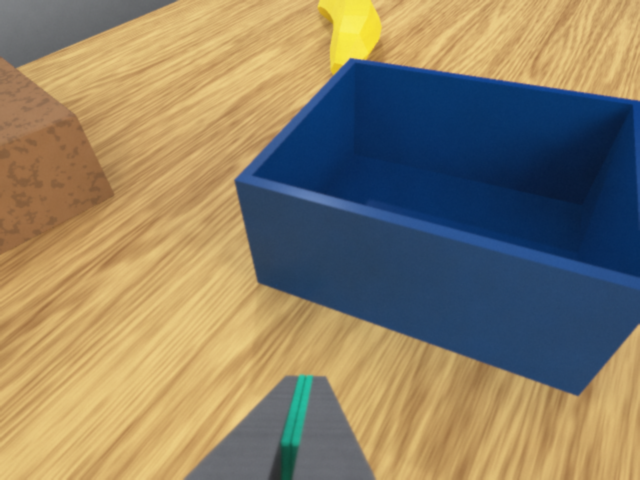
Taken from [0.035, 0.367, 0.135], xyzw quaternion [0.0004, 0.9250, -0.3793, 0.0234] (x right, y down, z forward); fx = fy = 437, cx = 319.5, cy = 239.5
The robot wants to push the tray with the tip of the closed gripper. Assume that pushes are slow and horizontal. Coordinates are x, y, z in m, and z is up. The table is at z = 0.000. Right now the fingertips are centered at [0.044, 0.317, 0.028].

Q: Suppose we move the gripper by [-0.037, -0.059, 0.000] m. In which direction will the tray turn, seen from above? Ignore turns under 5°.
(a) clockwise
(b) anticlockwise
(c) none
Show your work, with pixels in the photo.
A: The push goes from [306, 393] to [420, 230].
In the photo, it goes mostly up.
The center of mass is at [440, 208]. Projected to the push's height, it's at [444, 190].
The push's line passes through the center of mass.
Pushing up, through the center of mass, slides it with almost no turn.
Answer: c
